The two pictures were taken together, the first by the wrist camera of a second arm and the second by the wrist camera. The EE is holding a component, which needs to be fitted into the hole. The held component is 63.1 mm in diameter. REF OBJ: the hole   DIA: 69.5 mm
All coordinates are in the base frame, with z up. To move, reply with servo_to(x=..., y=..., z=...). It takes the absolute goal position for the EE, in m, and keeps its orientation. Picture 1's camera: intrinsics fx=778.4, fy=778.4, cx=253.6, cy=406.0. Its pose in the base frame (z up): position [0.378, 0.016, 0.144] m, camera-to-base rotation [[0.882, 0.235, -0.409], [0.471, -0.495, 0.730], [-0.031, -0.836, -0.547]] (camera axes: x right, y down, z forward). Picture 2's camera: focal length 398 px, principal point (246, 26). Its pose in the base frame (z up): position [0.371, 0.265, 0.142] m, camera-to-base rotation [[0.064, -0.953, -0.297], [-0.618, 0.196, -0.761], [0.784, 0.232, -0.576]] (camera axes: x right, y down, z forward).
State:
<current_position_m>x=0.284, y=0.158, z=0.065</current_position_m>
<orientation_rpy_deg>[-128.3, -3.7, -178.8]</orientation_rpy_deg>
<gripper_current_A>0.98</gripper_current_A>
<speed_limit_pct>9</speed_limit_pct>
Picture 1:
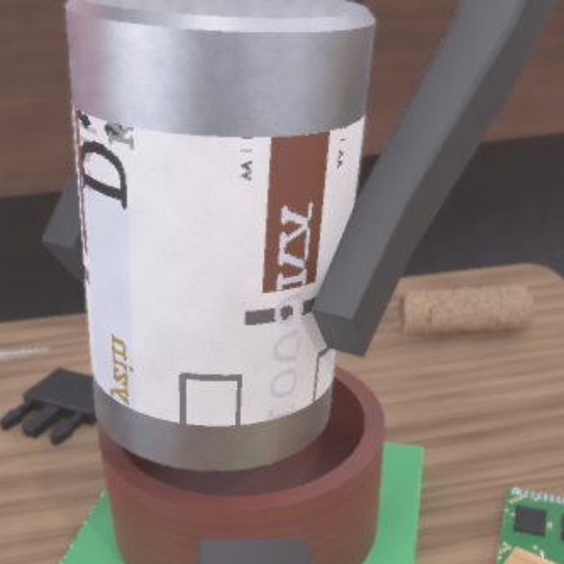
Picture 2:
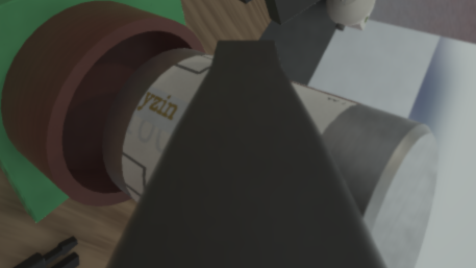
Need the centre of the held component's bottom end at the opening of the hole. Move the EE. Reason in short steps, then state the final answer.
Now at x=0.284, y=0.158, z=0.065
Move by x=0.004, y=0.008, z=-0.007
x: 0.284 + 0.004 = 0.288
y: 0.158 + 0.008 = 0.166
z: 0.065 - 0.007 = 0.058
Answer: servo_to(x=0.288, y=0.166, z=0.058)
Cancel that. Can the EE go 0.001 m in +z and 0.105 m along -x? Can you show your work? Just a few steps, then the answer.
Now at x=0.284, y=0.158, z=0.065
Move by x=-0.105, y=0.000, z=0.001
x: 0.284 - 0.105 = 0.179
y: 0.158 + 0.000 = 0.158
z: 0.065 + 0.001 = 0.066
Answer: servo_to(x=0.179, y=0.158, z=0.066)
